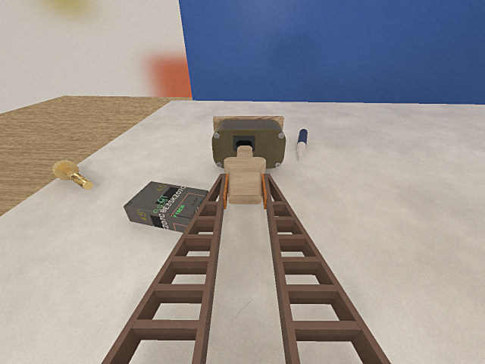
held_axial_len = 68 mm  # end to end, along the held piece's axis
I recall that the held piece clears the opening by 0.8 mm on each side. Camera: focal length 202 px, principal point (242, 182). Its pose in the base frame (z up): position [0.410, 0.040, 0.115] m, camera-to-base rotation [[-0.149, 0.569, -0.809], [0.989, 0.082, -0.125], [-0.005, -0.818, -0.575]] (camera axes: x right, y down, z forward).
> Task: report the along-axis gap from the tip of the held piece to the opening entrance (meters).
0.0073 m
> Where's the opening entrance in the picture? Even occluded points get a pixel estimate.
(244, 144)
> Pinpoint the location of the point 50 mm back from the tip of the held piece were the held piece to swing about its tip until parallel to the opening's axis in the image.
(245, 181)
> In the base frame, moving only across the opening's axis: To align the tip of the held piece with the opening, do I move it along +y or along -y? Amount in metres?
-y, 0.0007 m
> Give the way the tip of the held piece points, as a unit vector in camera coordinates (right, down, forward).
[0.01, -0.58, 0.82]
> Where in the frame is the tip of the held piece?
(244, 148)
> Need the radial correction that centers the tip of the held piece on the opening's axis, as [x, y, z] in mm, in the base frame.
[0.1, -0.7, 0.0]
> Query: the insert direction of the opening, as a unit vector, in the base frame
[-0.99, -0.14, 0.00]
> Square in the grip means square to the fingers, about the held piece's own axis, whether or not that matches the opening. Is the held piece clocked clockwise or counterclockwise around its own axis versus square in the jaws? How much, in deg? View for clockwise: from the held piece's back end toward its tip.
0°
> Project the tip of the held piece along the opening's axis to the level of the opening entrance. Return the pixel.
(244, 144)
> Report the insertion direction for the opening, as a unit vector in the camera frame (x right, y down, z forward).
[0.01, -0.57, 0.82]
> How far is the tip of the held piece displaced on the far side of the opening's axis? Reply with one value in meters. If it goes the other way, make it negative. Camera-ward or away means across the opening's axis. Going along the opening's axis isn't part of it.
0.0000
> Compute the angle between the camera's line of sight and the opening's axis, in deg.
25°
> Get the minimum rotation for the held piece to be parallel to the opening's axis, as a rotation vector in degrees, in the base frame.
[0, 0, 0]
